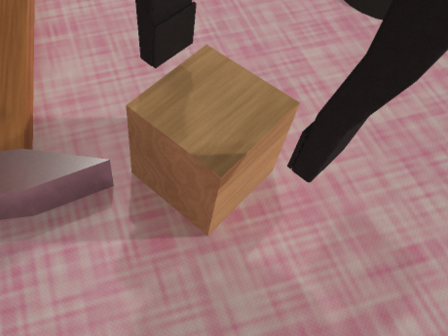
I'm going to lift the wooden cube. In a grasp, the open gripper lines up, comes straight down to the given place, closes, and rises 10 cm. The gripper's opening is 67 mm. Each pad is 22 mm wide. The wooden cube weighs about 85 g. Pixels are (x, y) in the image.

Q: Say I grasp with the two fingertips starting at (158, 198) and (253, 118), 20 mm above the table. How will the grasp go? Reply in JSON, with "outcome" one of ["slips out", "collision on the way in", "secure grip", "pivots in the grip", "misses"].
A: {"outcome": "secure grip"}
